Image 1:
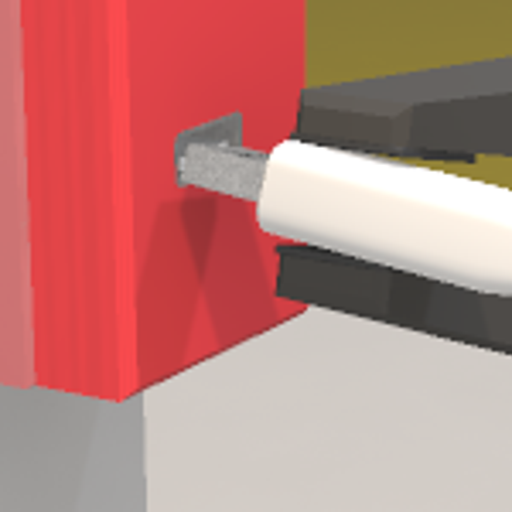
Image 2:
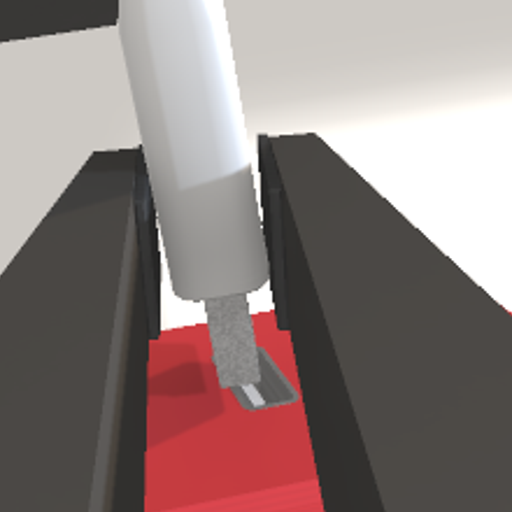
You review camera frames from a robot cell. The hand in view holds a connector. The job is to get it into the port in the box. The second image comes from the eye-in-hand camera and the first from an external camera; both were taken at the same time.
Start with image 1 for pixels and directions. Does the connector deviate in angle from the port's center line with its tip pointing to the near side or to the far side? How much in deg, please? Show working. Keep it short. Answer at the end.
Tip at (210, 163)
30 mm back along its center line: (434, 223)
If it were straight, that would be at (435, 197)
The difference has a component of 3.7 px to the far side
At about 4.36 px/mm, that's 3.7 / 4.36 = 0.8 mm
Its back end leans asin(0.8 / 30) = 2° that way, so its tip points to the near side
Answer: near side, 2 deg
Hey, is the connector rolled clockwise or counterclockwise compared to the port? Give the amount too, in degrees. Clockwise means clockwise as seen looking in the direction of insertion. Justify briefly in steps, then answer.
Across its tip, its midline runs from (206, 182) to (214, 144)
Matched to the port, that would run from (209, 182) to (211, 144)
So it's rolled about 15° clockwise
Answer: clockwise, 15 deg
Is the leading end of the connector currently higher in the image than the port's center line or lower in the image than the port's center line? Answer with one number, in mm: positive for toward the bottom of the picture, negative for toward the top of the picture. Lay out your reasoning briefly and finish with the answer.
Tip at (210, 163), port at (209, 149)
Gap along the axis ≈ 1.4 mm
Pushed straight in, it lands at (199, 162)
Its miss has a component of 14.2 px toward the bottom of the picture
Scale that way ≈ 8.65 px/mm
Offset = 14.2 / 8.65 = 1.6 mm
Answer: 1.6
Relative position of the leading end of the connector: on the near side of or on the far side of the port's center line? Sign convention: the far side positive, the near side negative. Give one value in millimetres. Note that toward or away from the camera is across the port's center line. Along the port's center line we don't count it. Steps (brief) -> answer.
Image 1: tip at (210, 163), port at (209, 149)
Image 2: tip at (237, 359), port at (253, 376)
Let g be the gap along the axis, d the offset away from image 1's camera, and s the offset downward in image 1
s ≈ 1.6 mm
In image 1 it looks 0.3 mm out along the axis: 0.84 g + 0.55 d = 0.3
In image 2 it looks 2.0 mm out along the axis: 0.87 g - 0.49 d + 0.01 s = 2.0
Solving: g = 1.4 mm, d = -1.6 mm
Answer: -1.6
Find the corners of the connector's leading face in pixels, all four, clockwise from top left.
(186, 142), (241, 146), (233, 183), (178, 181)
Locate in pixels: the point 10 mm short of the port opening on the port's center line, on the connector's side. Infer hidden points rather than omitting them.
(281, 159)
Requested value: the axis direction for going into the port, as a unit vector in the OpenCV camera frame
[-0.86, -0.14, 0.49]
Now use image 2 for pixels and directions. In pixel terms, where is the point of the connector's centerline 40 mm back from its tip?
(173, 19)
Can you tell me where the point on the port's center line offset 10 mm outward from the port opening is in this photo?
(247, 296)
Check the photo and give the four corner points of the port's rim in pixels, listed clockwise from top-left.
(215, 356), (257, 348), (295, 399), (249, 408)
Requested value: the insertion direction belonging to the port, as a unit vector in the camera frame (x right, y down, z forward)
[0.11, 0.93, 0.35]
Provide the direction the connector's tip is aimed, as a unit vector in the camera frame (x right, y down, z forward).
[0.21, 0.91, 0.36]
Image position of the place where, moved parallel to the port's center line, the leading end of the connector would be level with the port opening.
(238, 370)
